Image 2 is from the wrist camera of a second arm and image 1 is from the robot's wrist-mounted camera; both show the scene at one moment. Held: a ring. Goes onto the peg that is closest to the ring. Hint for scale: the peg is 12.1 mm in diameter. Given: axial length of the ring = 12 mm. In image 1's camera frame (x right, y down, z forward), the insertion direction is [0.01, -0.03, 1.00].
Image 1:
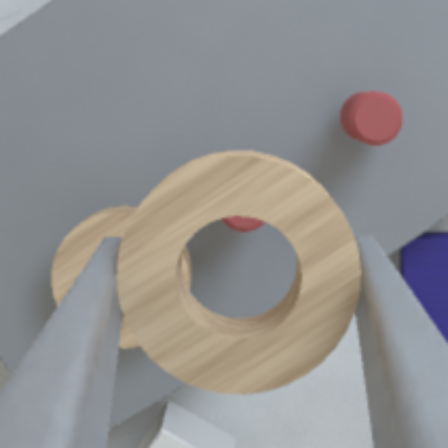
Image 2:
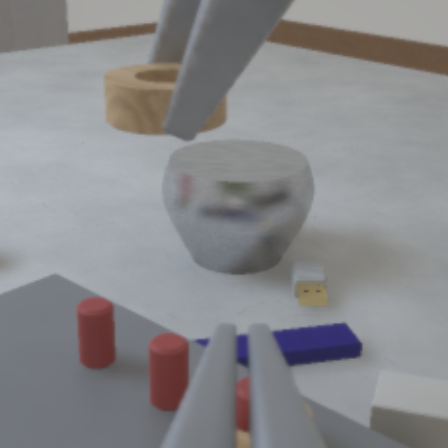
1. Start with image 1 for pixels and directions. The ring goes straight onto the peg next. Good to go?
Yes. It's lined up and straight, so push it straight on.
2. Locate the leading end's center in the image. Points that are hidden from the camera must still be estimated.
(239, 262)
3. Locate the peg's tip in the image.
(244, 205)
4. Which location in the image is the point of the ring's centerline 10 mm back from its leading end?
(238, 275)
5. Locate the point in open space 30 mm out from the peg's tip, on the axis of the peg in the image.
(245, 225)
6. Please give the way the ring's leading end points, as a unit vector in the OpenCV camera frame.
[0.01, -0.03, 1.00]
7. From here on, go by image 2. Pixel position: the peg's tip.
(168, 341)
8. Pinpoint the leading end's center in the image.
(166, 119)
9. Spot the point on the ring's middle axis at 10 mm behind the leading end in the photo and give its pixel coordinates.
(166, 82)
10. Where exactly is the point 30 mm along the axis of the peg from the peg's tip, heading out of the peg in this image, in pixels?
(167, 250)
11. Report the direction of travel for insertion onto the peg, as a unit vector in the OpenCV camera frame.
[-0.02, 0.93, 0.37]
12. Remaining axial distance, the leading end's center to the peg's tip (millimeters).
69 mm
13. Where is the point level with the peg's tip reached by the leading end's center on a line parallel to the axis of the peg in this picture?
(169, 343)
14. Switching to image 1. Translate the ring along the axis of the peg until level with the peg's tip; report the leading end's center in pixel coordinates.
(239, 205)
